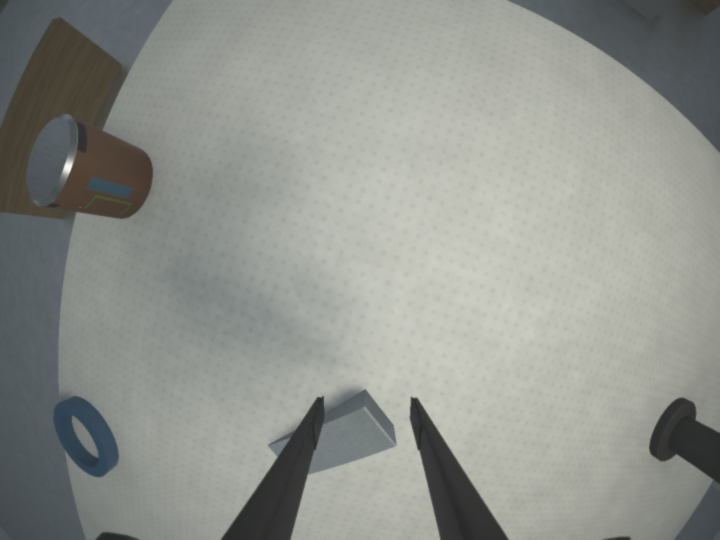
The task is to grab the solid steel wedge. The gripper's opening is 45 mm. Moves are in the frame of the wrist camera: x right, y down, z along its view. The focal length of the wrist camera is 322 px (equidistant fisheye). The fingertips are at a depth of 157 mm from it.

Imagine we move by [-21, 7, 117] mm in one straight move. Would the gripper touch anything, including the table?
Yes

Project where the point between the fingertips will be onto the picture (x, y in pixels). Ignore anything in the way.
[340, 359]

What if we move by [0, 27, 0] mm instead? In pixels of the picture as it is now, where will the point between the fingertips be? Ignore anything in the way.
[366, 450]

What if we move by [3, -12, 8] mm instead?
[372, 382]
